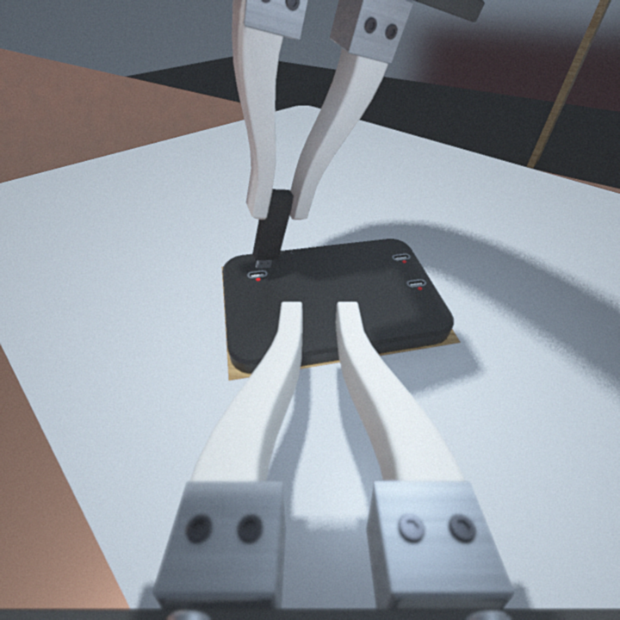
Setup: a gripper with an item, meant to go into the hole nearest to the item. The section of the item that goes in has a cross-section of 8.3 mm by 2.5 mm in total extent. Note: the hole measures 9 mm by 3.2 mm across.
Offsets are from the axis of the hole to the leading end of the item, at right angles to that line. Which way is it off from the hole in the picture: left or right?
Right
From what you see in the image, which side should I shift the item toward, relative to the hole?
The left
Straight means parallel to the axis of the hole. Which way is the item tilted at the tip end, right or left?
Left
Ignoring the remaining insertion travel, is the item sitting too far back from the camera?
No.
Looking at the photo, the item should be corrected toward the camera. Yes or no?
No
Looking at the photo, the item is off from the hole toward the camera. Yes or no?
Yes
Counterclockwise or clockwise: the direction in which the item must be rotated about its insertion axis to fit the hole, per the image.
clockwise
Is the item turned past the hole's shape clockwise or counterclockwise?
counterclockwise
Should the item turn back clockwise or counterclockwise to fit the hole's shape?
clockwise
